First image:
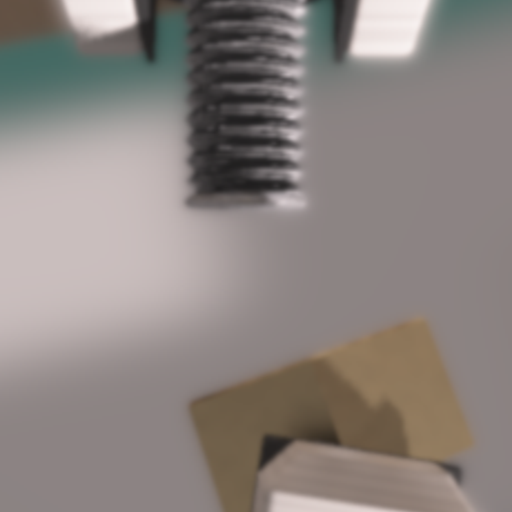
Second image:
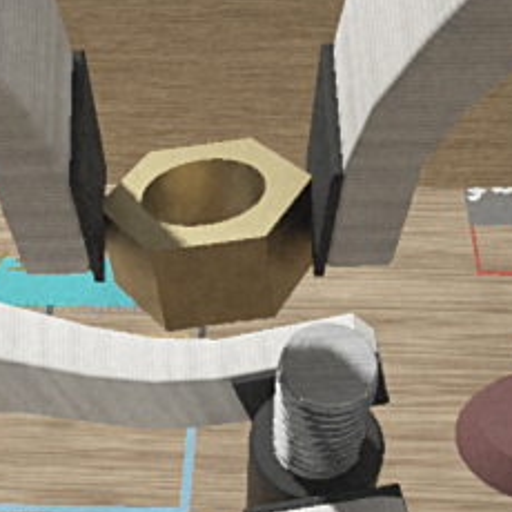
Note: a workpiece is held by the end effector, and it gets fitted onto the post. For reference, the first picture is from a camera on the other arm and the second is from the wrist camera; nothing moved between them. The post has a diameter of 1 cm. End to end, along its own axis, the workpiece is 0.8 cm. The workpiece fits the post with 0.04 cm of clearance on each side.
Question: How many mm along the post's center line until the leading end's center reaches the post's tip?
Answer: 11 mm

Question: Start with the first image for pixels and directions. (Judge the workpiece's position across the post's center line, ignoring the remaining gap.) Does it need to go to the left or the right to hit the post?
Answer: left

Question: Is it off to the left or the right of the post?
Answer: right

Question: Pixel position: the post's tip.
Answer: (244,207)

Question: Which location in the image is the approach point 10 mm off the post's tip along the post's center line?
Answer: (244,338)

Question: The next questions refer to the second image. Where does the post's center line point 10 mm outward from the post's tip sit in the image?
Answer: (337,306)

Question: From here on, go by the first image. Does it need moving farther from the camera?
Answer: Yes.

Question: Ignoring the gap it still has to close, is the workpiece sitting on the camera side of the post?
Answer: Yes

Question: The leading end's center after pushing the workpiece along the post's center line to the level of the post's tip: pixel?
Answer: (302,197)

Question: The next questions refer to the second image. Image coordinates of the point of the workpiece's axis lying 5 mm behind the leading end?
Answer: (209,225)

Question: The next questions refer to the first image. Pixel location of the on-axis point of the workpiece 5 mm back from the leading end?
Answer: (329,432)

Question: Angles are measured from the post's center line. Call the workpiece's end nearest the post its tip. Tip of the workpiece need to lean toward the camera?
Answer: Yes

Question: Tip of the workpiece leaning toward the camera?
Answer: No

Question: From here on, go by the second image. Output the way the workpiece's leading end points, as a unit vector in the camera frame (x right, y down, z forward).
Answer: [0.13, 0.76, 0.64]

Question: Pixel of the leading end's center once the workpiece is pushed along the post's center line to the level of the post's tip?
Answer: (217,335)

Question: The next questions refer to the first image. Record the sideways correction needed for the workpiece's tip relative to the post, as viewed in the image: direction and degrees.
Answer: Right, 20°

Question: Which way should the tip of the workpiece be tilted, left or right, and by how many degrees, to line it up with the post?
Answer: Right, 20 degrees

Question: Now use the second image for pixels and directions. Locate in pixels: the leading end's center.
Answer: (216,272)

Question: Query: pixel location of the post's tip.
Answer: (329,362)

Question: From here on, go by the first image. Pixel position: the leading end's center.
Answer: (303,359)
